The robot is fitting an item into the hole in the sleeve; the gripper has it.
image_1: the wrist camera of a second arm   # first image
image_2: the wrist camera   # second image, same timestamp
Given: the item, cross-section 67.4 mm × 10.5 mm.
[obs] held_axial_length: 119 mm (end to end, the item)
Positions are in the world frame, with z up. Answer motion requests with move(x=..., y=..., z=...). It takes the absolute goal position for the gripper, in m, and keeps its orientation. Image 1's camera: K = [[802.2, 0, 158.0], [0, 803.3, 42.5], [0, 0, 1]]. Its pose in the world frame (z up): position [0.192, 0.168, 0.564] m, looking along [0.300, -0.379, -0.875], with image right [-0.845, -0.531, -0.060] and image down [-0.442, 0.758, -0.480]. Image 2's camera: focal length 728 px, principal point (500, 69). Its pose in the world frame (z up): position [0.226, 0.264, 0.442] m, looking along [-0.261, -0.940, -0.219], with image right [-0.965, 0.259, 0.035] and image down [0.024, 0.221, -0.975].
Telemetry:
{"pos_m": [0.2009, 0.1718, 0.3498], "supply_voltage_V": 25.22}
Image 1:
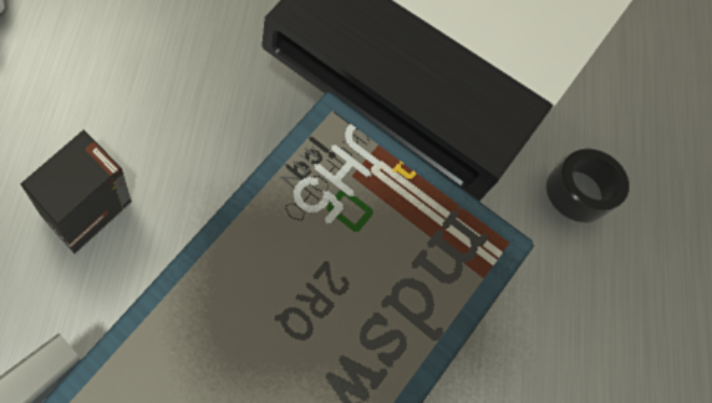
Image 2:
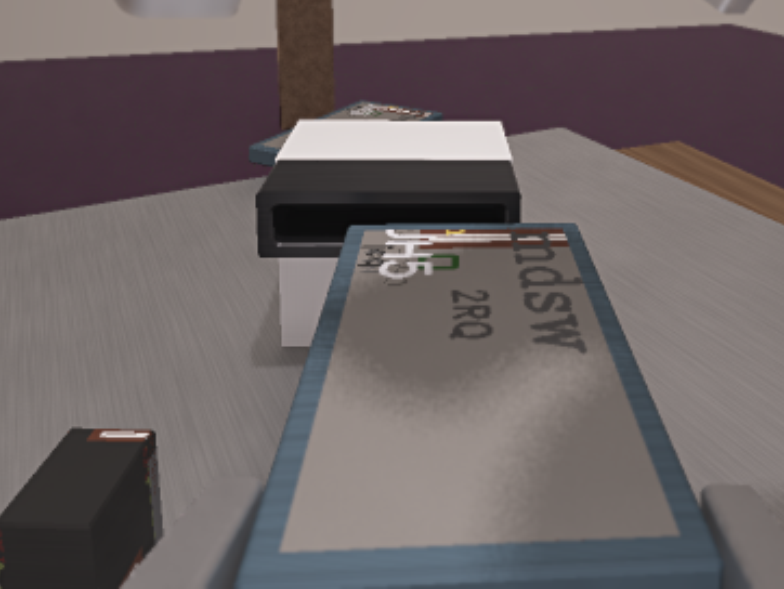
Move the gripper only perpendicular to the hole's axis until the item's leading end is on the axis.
move(x=0.2223, y=0.1681, z=0.3525)
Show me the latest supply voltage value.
25.22 V
